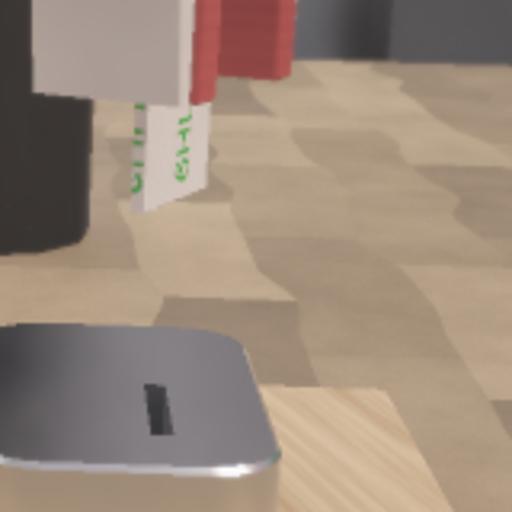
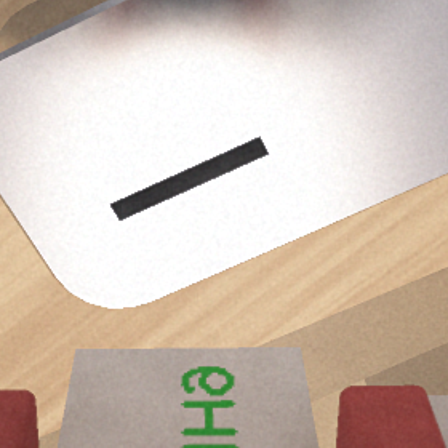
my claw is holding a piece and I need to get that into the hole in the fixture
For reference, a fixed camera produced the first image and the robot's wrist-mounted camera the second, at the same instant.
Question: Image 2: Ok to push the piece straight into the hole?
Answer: Not yet. Roll the piece 26.9° counterclockwise, as seen from its tail end. Then guide it straight in.
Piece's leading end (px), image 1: (169, 199)
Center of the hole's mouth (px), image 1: (158, 408)
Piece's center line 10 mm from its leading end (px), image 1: (172, 135)
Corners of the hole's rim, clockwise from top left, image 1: (143, 384), (165, 385), (174, 435), (150, 434)
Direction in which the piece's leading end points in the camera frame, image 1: [-0.03, 0.96, 0.27]
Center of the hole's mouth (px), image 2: (188, 179)
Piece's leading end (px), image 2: (188, 354)
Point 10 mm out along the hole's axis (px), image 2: (188, 219)
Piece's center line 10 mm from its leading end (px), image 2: (188, 436)
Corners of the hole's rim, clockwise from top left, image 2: (108, 204), (260, 135), (270, 154), (119, 221)
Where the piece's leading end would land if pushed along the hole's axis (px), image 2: (188, 179)
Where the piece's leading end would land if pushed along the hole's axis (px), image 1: (158, 408)
